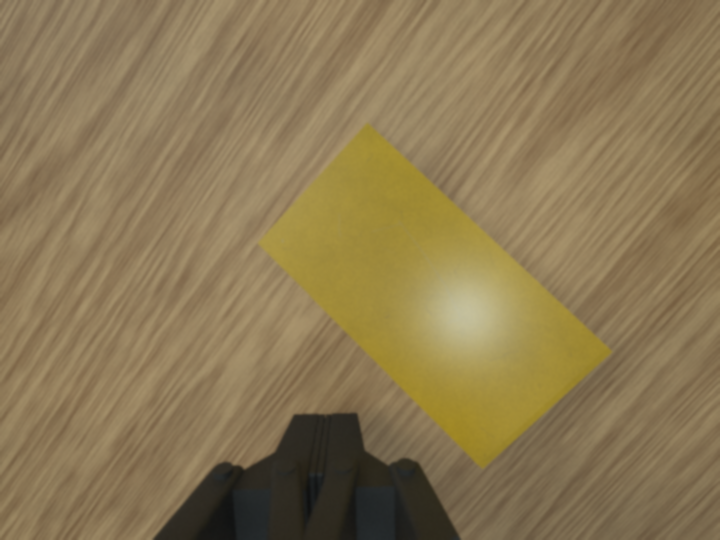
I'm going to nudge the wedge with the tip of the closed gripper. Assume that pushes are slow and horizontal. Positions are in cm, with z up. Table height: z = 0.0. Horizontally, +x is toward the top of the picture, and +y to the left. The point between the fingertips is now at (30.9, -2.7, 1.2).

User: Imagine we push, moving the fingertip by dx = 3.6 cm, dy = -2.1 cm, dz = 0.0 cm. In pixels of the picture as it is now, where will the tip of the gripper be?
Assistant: (393, 334)

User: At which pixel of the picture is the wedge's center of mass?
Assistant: (448, 316)

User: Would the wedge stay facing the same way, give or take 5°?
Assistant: No
